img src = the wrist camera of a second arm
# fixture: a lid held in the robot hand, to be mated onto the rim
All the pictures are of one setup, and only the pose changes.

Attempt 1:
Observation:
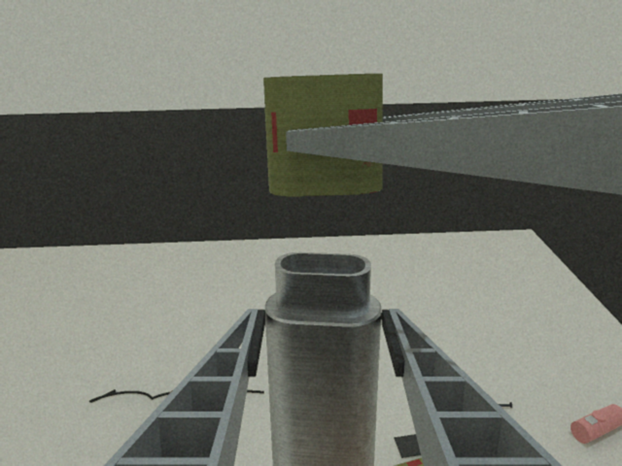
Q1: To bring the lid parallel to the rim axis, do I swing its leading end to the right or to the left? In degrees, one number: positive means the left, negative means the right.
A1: 1

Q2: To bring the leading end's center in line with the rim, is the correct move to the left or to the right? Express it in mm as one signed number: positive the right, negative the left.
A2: -1

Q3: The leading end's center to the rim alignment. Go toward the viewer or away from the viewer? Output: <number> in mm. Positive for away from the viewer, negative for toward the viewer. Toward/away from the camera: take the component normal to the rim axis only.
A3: -6

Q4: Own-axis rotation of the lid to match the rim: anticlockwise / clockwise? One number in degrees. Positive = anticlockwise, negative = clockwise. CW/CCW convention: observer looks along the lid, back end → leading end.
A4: -6

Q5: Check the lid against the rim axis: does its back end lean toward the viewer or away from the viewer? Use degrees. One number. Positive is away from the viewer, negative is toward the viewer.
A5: 8

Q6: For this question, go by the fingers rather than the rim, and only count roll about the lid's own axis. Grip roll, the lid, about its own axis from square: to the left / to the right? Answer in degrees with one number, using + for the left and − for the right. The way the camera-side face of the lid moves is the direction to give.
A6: -20

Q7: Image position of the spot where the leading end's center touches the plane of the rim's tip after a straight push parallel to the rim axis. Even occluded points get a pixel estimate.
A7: (325, 254)

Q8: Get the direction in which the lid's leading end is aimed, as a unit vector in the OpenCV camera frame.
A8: [0.03, 0.97, 0.26]

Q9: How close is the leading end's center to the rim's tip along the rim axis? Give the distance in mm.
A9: 20 mm

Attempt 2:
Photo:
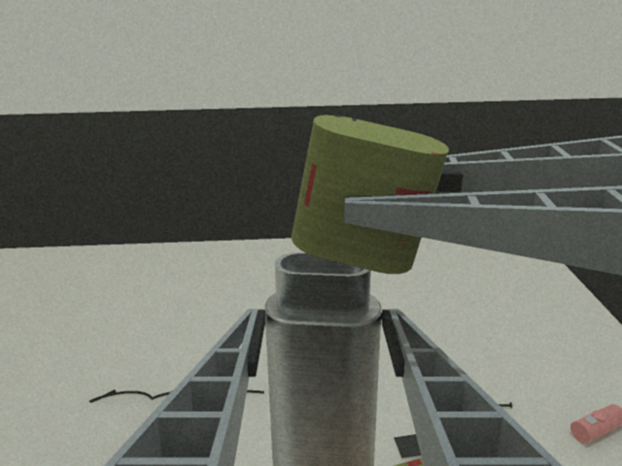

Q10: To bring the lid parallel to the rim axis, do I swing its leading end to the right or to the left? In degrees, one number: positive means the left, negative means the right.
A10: -11

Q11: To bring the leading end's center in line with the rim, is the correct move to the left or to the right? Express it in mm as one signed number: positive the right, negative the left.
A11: -8

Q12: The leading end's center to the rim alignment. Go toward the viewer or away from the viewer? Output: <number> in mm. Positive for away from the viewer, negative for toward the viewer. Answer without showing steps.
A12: 13

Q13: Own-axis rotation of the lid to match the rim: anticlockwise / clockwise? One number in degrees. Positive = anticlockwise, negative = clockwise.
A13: 3

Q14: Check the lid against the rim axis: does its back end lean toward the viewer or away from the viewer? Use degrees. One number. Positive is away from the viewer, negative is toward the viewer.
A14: -2

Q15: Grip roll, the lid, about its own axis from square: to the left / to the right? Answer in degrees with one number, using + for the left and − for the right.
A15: 3

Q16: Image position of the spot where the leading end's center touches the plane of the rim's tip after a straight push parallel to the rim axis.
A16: (351, 285)

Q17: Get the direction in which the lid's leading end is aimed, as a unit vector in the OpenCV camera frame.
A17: [-0.19, 0.89, 0.42]

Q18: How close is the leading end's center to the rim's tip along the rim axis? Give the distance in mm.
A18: 10 mm

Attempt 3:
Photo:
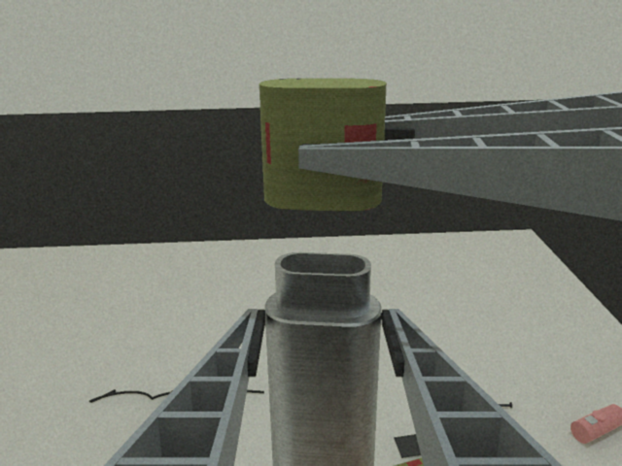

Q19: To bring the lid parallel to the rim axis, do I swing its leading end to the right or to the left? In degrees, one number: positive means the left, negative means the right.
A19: 0

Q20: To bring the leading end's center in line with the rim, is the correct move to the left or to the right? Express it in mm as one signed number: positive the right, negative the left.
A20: 0

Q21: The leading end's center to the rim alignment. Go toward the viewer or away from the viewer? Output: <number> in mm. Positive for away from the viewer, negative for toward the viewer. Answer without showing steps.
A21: 0

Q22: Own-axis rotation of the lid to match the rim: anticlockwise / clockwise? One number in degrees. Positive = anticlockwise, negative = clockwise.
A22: 0

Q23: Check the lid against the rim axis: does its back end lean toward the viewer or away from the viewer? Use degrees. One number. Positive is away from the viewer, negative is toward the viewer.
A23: 0

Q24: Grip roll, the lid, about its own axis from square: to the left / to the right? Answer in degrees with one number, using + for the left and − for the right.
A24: 0

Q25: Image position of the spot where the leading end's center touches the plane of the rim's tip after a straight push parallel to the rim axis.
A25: (322, 263)

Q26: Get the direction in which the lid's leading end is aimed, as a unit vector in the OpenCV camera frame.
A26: [0.01, 0.92, 0.39]

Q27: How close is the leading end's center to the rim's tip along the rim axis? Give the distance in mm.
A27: 19 mm

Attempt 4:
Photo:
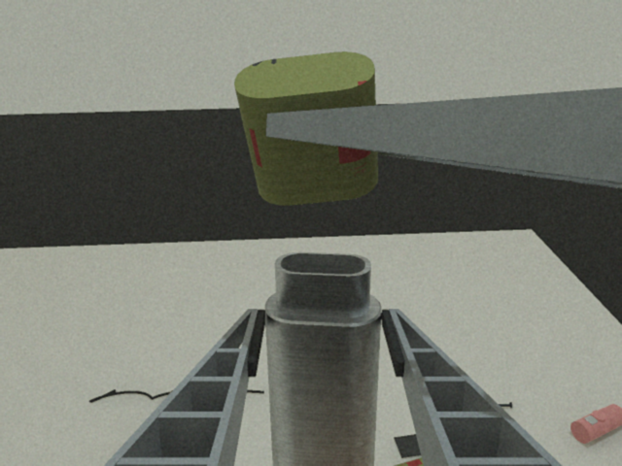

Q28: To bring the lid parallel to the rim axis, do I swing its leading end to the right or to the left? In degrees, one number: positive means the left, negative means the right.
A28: 5

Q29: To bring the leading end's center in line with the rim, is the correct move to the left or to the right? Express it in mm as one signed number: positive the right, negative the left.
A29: 1

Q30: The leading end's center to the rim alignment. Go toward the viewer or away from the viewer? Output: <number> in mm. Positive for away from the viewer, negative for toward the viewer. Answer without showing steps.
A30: 2

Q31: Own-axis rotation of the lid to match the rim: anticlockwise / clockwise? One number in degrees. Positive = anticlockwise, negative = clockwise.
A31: -6

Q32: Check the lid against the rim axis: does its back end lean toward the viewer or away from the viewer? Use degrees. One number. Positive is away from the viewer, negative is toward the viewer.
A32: -21

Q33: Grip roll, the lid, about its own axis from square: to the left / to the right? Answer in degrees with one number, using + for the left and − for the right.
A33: -17

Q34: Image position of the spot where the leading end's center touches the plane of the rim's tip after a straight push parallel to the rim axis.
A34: (318, 266)

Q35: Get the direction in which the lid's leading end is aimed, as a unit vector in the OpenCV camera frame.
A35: [0.11, 0.72, 0.69]

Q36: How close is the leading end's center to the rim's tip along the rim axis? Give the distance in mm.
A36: 25 mm

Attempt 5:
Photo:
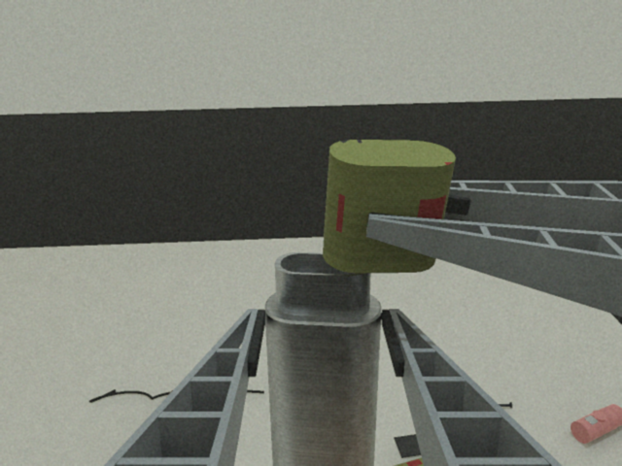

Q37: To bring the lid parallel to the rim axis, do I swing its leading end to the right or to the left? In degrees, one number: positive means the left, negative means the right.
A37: -4

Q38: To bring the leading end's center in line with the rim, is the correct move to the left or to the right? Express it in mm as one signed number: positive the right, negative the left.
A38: -16

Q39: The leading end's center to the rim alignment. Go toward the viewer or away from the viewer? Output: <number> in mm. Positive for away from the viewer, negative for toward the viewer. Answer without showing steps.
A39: 1

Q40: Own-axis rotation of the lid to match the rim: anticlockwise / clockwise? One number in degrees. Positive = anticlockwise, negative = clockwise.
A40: -11

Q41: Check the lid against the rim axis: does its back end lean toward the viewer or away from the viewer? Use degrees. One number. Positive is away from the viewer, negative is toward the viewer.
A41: -6

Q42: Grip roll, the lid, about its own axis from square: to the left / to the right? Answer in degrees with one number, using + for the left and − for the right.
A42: -12

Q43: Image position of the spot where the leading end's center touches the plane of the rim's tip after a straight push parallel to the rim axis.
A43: (378, 265)

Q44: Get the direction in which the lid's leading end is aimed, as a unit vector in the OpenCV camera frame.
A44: [-0.05, 0.87, 0.49]

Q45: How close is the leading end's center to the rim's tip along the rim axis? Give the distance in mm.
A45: 3 mm

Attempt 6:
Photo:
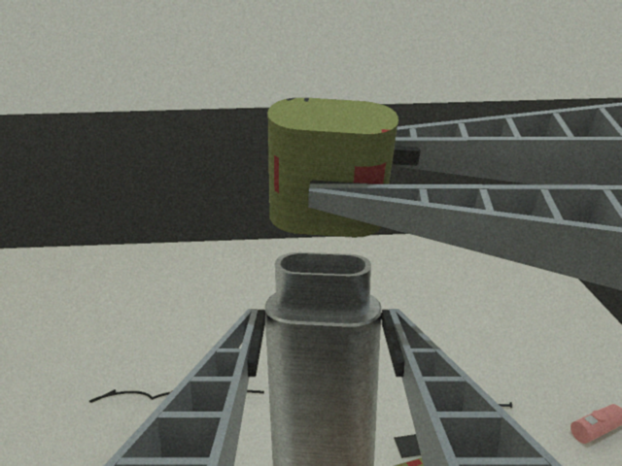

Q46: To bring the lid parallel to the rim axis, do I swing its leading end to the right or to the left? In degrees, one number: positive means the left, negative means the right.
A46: -3

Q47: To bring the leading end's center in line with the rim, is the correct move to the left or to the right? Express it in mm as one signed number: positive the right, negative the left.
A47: -1

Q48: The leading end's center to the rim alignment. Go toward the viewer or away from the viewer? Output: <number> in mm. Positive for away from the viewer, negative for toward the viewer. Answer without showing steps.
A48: -2

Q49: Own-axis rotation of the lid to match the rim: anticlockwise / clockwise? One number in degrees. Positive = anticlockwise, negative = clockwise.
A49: -2

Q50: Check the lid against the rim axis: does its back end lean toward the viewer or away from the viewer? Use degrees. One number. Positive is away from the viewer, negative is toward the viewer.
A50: -15

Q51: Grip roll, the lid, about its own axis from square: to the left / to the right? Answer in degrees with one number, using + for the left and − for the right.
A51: 0

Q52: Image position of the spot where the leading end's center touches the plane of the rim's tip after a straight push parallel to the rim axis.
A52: (326, 260)

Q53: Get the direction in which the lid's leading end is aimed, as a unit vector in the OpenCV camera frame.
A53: [-0.03, 0.79, 0.61]

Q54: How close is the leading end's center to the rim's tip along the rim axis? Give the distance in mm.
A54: 14 mm

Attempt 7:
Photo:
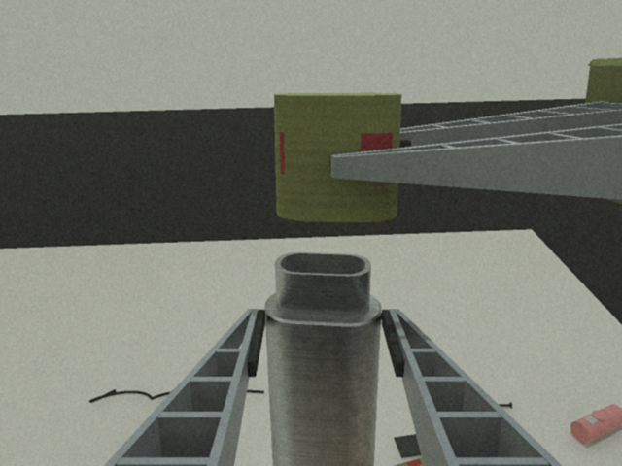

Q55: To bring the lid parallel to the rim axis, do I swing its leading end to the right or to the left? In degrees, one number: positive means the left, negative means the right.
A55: 0

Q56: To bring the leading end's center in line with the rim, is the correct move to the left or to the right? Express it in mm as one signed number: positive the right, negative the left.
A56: -4

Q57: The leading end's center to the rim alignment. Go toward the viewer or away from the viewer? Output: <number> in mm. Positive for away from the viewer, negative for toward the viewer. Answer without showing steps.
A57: 5

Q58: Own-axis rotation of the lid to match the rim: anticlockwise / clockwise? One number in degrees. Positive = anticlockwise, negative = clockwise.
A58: 0

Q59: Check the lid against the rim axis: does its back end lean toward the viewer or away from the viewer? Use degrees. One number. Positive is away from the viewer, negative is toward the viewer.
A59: 7

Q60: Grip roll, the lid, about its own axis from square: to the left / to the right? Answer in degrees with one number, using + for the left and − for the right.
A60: 17

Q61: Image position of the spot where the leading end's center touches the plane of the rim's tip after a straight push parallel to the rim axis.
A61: (335, 270)

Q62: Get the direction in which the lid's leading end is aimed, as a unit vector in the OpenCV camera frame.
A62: [0.01, 0.96, 0.28]

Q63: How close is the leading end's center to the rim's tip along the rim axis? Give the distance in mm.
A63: 17 mm

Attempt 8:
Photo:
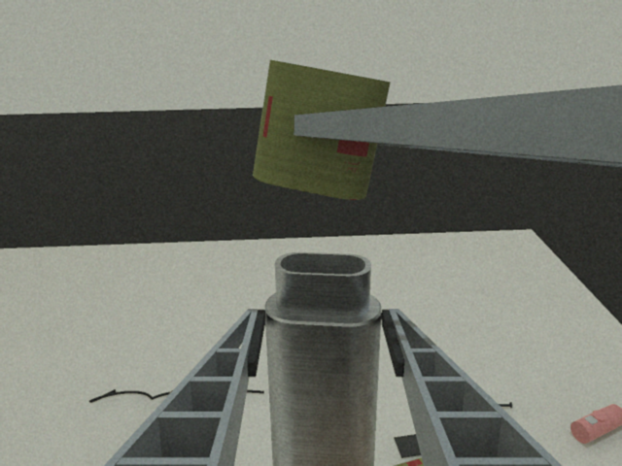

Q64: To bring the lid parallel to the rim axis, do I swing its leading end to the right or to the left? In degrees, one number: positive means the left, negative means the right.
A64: -11

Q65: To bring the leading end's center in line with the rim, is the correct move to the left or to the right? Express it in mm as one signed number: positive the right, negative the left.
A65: 4

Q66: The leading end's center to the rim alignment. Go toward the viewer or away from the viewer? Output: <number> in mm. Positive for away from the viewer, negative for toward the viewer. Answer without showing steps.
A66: -3

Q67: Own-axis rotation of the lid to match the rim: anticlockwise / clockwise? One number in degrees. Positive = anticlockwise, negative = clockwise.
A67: 2

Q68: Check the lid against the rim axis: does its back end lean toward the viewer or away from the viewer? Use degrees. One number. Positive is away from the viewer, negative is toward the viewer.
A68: 6

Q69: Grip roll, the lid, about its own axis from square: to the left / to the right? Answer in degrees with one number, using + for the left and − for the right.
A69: -2

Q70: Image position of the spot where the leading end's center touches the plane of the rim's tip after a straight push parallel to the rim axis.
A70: (310, 258)

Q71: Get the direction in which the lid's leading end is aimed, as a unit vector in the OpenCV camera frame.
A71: [-0.18, 0.94, 0.28]

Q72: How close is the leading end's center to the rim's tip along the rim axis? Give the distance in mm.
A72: 22 mm
